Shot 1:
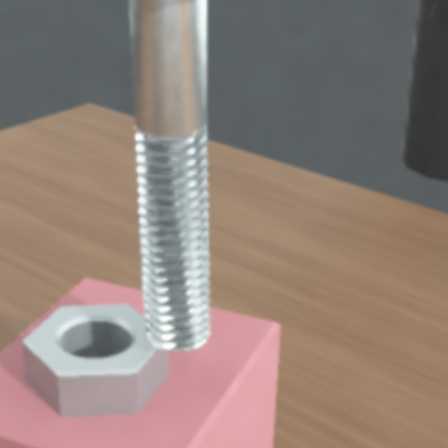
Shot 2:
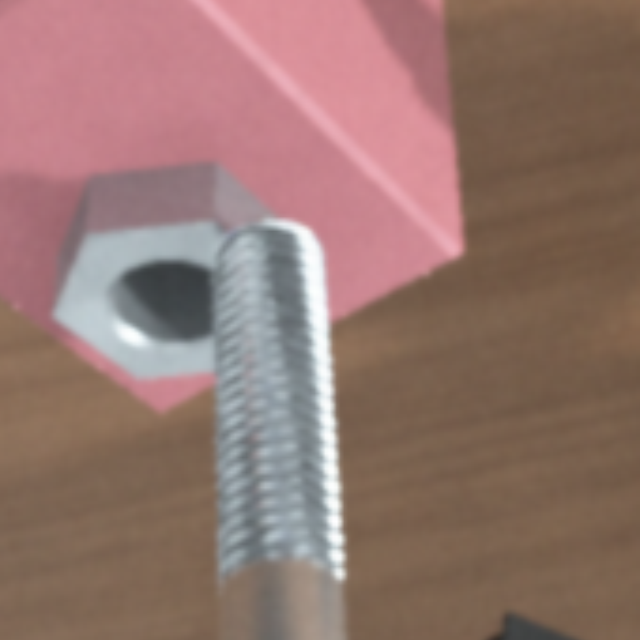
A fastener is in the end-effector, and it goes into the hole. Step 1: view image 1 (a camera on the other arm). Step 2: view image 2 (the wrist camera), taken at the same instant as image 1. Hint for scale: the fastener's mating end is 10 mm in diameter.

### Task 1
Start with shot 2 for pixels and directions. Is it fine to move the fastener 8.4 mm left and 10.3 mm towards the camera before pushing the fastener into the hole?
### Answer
Not yet. That move goes the wrong way. Swing the fastener's tail end 2.8 deg towards the camera, pivoting on its tip. Move the fastener 8.4 mm left and 10.3 mm away from the camera. Then push it straight in.

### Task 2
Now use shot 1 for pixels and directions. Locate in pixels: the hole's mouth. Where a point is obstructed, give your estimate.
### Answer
(95, 336)

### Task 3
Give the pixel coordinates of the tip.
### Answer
(177, 334)

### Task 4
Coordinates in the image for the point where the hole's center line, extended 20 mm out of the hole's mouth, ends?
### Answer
(91, 221)

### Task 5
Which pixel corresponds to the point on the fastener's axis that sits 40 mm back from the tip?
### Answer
(169, 82)

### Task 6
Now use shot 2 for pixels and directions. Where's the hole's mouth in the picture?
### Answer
(173, 307)

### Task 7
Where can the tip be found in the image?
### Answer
(267, 253)

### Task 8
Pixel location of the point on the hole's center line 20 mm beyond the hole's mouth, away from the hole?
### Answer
(168, 480)

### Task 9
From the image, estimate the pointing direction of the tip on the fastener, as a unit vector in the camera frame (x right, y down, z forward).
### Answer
[-0.06, -0.88, 0.47]

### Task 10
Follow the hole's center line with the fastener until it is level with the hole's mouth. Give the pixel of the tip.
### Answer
(267, 232)

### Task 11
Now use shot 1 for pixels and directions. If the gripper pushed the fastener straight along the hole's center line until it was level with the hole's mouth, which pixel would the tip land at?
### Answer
(177, 349)

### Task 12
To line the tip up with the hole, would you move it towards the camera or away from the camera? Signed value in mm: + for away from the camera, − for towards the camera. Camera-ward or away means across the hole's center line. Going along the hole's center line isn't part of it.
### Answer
3.9
